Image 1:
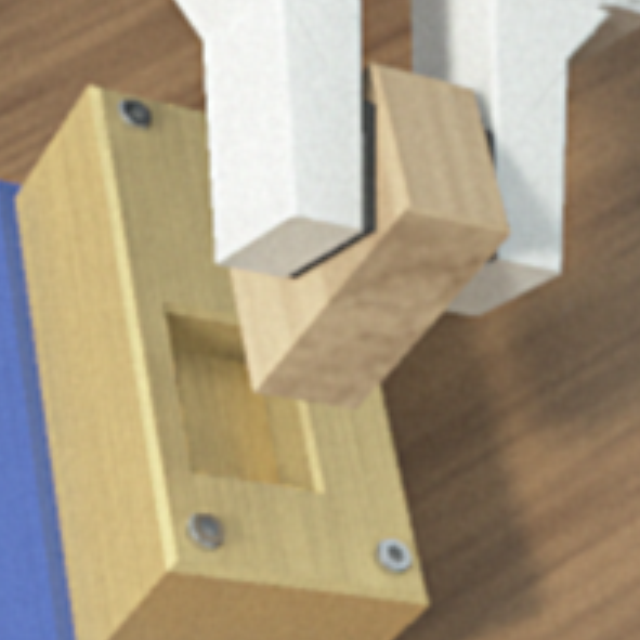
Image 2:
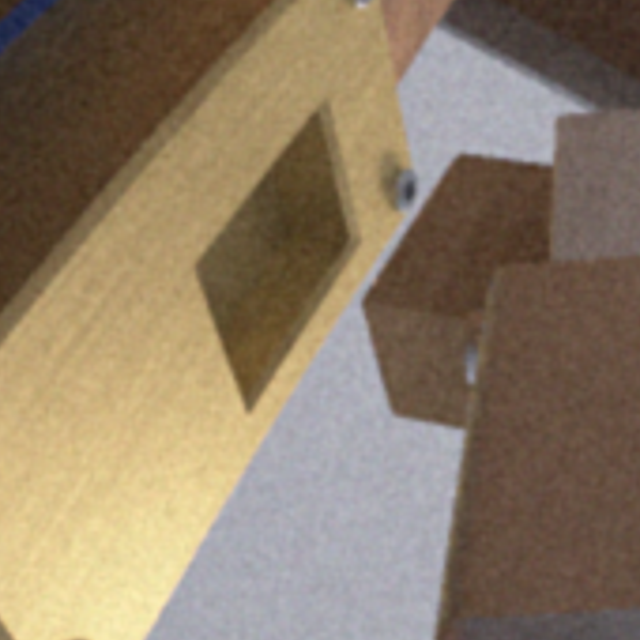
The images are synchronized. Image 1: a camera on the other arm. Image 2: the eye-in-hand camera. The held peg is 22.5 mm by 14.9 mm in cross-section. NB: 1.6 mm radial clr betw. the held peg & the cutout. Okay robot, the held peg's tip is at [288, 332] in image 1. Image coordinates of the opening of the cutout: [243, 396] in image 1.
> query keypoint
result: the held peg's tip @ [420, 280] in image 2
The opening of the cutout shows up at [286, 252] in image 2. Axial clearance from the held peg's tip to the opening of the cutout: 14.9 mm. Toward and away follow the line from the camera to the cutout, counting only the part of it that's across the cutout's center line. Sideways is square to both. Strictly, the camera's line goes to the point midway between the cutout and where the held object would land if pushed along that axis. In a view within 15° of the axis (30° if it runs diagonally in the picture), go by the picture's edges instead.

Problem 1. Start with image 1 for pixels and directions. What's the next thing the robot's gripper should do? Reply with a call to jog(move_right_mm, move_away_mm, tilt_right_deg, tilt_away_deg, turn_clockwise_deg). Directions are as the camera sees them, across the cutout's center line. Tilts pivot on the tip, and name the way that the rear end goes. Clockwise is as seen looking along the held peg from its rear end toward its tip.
jog(0.7, 0.9, 0, 0, 0)
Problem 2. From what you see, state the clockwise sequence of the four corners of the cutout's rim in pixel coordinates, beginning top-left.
[169, 307], [286, 329], [318, 486], [196, 467]
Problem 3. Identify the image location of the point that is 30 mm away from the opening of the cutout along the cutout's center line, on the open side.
[353, 262]
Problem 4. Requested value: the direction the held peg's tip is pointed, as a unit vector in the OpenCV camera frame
[-0.50, 0.53, 0.69]
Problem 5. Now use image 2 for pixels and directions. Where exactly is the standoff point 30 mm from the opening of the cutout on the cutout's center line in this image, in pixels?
[562, 297]
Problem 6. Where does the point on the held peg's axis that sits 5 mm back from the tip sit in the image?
[466, 288]
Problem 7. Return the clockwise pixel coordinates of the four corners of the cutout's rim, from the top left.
[325, 107], [357, 240], [250, 404], [200, 268]
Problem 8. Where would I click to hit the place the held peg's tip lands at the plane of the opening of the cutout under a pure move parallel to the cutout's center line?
[290, 259]
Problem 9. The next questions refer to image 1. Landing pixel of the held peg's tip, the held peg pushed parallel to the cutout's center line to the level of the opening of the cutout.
[235, 396]
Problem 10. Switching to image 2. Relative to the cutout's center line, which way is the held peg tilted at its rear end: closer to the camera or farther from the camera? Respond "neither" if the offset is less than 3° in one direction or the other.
neither
